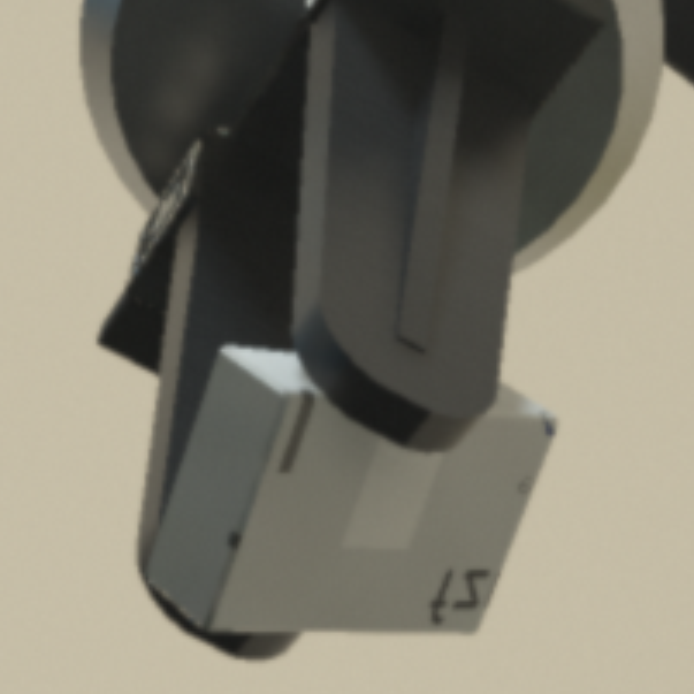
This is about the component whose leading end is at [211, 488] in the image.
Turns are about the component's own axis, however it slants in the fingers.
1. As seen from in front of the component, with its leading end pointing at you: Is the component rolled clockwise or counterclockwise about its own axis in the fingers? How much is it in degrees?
counterclockwise, 23°

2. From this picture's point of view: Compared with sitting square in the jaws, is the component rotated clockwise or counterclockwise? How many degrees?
counterclockwise, 23°
